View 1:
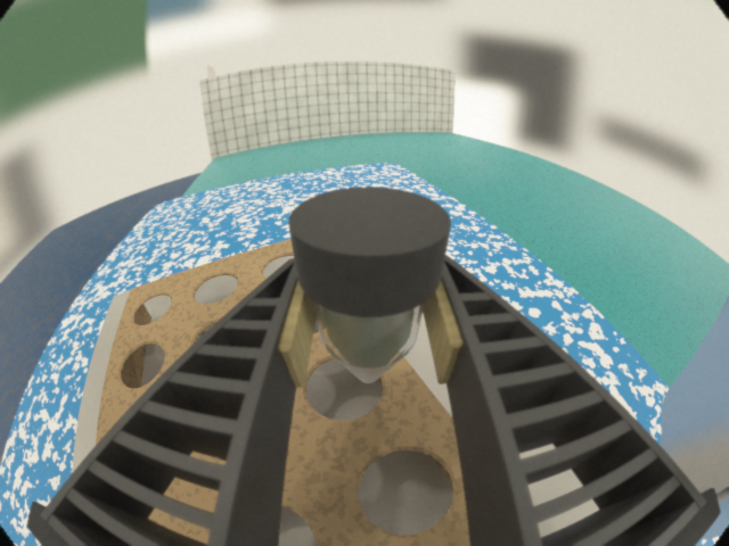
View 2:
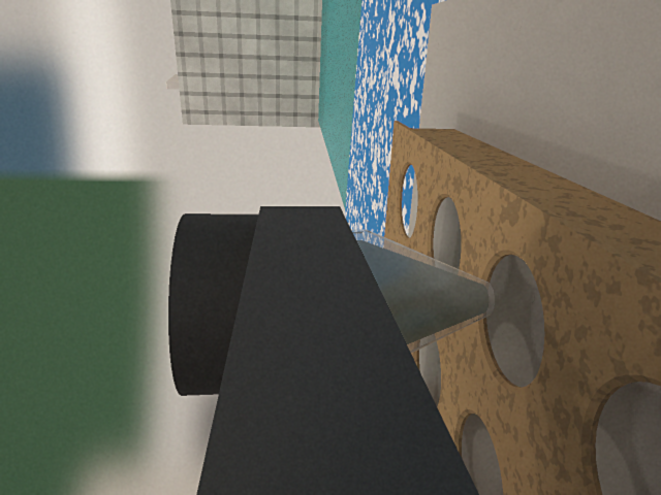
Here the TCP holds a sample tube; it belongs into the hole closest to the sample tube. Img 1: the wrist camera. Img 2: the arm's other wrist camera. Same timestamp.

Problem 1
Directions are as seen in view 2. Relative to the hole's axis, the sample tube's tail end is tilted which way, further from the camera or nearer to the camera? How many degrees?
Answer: nearer, 1.8°

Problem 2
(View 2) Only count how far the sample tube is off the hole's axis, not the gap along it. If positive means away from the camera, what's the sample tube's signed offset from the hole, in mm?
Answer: -6.8 mm

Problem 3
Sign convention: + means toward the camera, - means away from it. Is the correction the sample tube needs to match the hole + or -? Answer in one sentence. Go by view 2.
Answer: The correction is -.

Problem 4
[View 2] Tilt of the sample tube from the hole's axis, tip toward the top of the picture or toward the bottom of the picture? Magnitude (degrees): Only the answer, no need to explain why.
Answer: down, 0.1°

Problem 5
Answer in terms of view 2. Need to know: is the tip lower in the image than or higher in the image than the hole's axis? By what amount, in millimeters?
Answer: higher, 3.8 mm
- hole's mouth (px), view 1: [343, 384]
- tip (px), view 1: [368, 374]
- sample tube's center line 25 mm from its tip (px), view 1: [368, 315]
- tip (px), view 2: [486, 298]
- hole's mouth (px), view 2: [506, 319]
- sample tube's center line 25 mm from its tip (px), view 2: [343, 300]
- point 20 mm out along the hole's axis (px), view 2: [401, 321]
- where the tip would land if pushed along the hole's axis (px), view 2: [523, 298]
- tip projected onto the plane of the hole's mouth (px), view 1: [368, 386]

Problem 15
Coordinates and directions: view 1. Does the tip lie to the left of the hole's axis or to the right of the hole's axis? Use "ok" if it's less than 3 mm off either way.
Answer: right

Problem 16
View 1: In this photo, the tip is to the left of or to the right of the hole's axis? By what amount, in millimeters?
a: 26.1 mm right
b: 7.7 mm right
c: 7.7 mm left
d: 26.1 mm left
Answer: b

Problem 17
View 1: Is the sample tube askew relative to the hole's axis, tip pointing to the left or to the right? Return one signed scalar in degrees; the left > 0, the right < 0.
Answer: 1.4

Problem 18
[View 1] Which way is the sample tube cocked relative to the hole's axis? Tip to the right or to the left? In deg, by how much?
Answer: left, 1.4°
